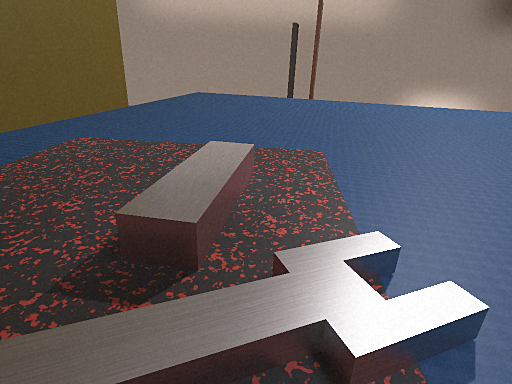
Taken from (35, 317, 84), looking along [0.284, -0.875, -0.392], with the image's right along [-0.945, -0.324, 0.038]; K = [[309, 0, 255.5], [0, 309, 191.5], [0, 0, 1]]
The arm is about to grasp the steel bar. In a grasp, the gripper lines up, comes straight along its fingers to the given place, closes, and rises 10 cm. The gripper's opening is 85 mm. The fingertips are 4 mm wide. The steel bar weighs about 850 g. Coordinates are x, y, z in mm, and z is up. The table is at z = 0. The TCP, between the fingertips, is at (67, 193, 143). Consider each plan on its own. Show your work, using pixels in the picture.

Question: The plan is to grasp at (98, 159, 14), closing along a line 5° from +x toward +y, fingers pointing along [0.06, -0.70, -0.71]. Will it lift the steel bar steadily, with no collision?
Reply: Open fingertips: (172, 178) and (309, 196)
Their height above the table: 14 mm
Way in: clear.
The fingers overlap it by 15 mm from their tips.
Width at the pads: 36 mm
Once gripped, the pads press on it about 5° from head-on.
Weight: about 850 g
Center of mass: (206, 185)
The pads can hold that.
Answer: Yes.

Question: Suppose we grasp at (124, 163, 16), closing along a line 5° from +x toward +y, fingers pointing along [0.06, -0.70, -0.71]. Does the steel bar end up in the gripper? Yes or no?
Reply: Open fingertips: (133, 172) and (264, 189)
Their height above the table: 16 mm
Way in: clear.
The fingers overlap it by 13 mm from their tips.
Width at the pads: 35 mm
Once gripped, the pads press on it head-on.
Weight: about 850 g
Center of mass: (206, 185)
The pads can hold that.
Answer: Yes

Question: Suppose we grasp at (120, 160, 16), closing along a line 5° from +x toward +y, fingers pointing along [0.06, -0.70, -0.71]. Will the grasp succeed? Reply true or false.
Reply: Open fingertips: (141, 171) and (272, 188)
Their height above the table: 16 mm
Way in: clear.
The fingers overlap it by 12 mm from their tips.
Width at the pads: 36 mm
Once gripped, the pads press on it about 5° from head-on.
Weight: about 850 g
Center of mass: (206, 185)
The pads can hold that.
Answer: true

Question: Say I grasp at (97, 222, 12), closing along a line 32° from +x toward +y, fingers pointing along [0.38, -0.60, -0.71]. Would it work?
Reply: Open fingertips: (72, 255) and (282, 235)
Their height above the table: 12 mm
Way in: clear.
The fingers overlap it by 4 mm from their tips.
They meet a corner or a slope.
That's too steep for friction to hold.
Answer: No.

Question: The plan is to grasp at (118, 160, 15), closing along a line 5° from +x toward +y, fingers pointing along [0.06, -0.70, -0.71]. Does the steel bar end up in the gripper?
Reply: Open fingertips: (144, 173) and (275, 190)
Their height above the table: 15 mm
Way in: clear.
The fingers overlap it by 14 mm from their tips.
Width at the pads: 36 mm
Once gripped, the pads press on it about 5° from head-on.
Weight: about 850 g
Center of mass: (206, 185)
The pads can hold that.
Answer: Yes.
